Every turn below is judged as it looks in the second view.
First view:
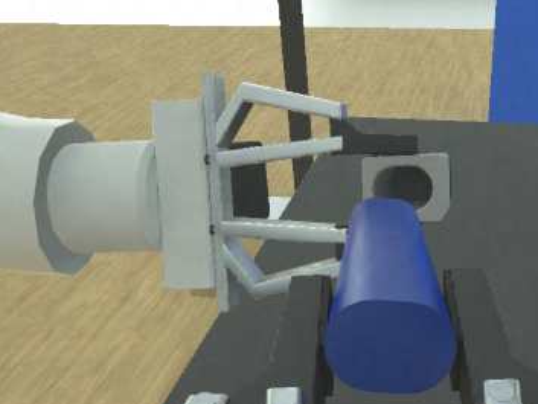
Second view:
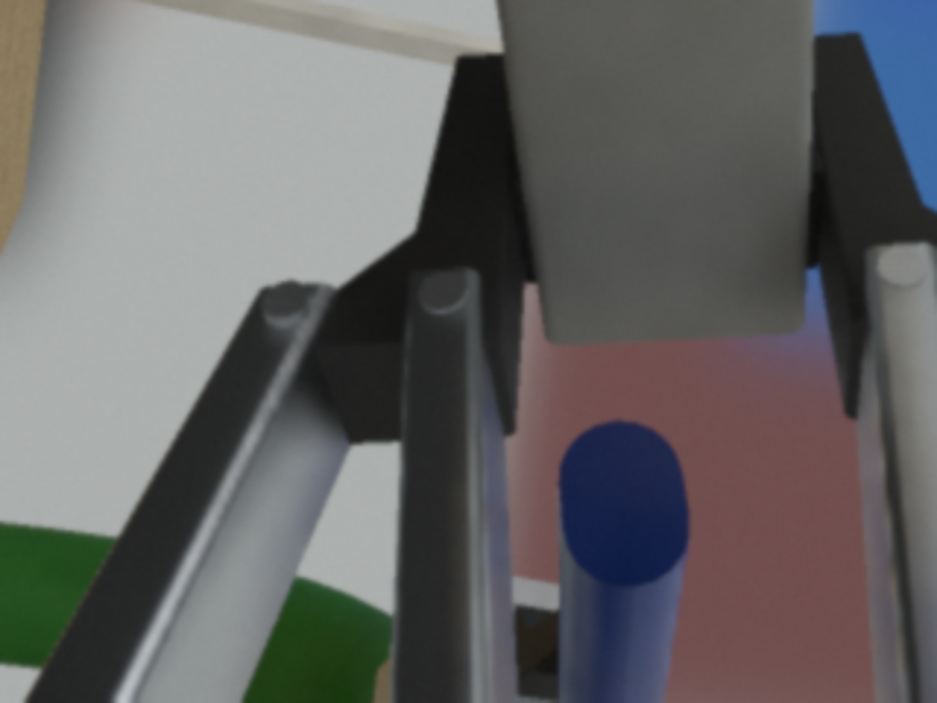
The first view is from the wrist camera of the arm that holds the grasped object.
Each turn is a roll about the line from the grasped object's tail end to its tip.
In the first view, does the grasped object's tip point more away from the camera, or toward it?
Away

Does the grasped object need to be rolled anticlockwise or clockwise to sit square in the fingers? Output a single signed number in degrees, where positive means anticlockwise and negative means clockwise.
-6.4
